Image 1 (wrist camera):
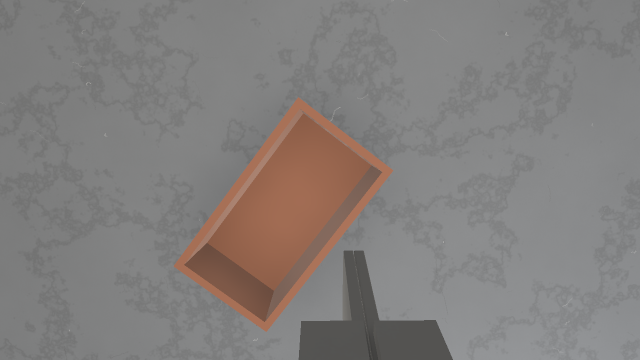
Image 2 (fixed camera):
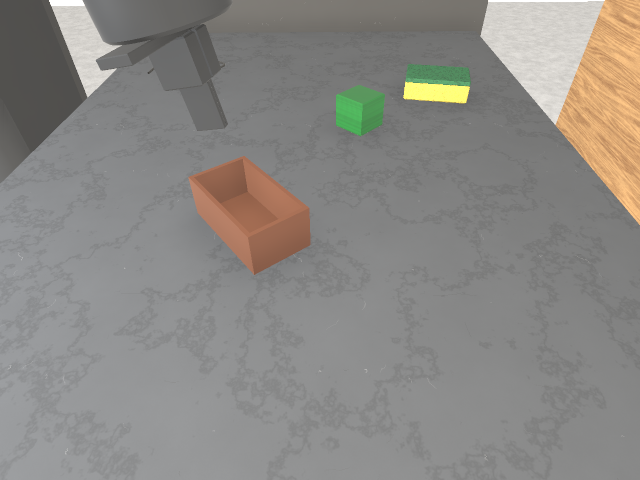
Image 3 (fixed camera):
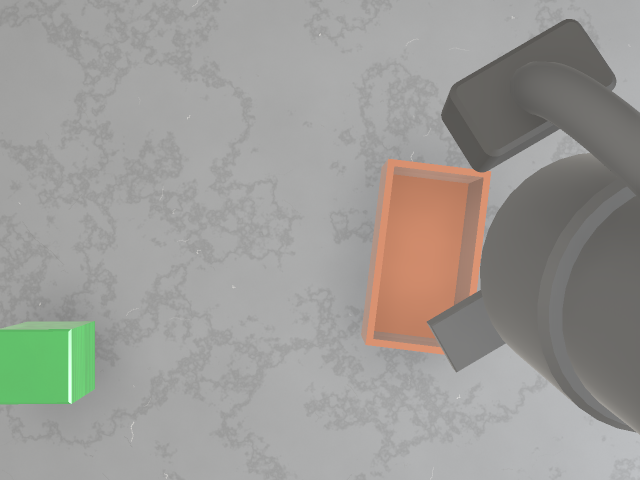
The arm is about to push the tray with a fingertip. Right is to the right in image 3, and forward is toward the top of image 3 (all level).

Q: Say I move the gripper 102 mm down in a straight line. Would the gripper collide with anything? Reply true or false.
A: true
